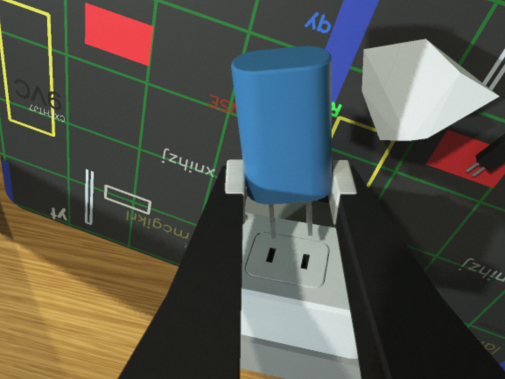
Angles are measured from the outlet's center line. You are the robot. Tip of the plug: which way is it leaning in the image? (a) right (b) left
a
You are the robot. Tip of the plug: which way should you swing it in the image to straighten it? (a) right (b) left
b
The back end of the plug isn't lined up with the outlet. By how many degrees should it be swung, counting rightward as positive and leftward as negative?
+6°
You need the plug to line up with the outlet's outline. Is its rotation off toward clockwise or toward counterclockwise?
It's off toward counterclockwise.
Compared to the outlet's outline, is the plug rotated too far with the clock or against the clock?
against
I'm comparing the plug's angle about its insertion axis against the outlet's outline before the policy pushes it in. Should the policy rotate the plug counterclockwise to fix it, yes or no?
No.
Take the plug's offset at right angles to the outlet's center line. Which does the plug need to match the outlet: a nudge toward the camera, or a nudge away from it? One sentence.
It needs a nudge toward the camera.
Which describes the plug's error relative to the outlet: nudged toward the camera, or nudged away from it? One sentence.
It's nudged away from the camera.
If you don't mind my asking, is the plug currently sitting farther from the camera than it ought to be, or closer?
farther
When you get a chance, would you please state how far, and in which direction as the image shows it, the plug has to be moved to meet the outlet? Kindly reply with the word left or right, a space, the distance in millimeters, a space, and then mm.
left 1 mm
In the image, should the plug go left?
Yes
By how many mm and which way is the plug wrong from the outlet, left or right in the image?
1 mm right
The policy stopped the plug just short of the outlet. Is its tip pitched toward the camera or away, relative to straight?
Its tip is pitched toward the camera.
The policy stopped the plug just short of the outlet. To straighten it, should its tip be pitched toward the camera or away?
Its tip should be pitched away from the camera.
